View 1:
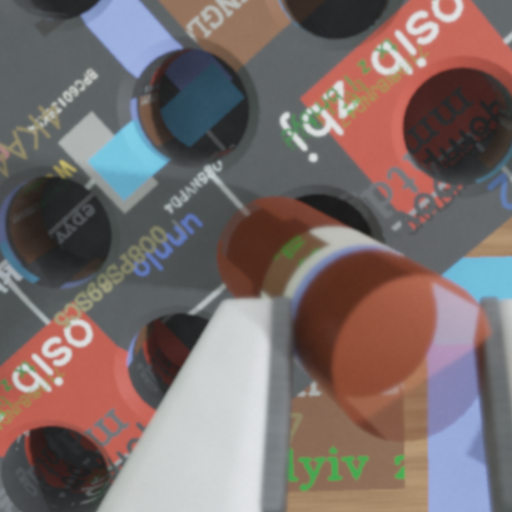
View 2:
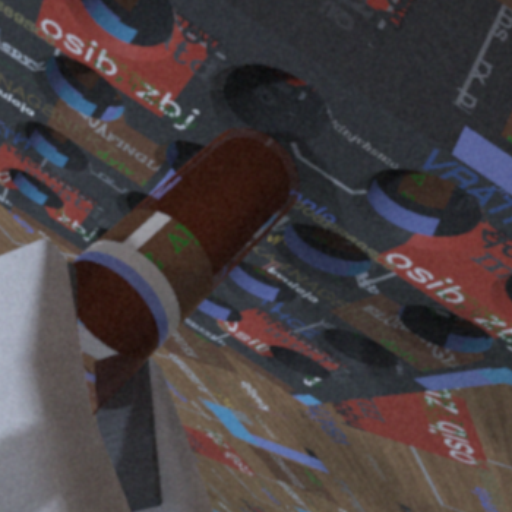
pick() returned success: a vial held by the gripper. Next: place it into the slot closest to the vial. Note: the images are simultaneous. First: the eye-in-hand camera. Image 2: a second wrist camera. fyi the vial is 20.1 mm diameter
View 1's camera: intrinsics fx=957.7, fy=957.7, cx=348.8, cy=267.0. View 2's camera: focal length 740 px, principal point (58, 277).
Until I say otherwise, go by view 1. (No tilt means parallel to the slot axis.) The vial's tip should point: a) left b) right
b

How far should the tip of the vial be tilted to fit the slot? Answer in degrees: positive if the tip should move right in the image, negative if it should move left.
+20°

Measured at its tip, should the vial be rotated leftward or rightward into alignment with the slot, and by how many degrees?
Rightward, 20°

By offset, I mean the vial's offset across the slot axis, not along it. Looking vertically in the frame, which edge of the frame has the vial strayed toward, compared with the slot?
The top edge

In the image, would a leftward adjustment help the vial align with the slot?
No

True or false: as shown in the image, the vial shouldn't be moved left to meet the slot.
True
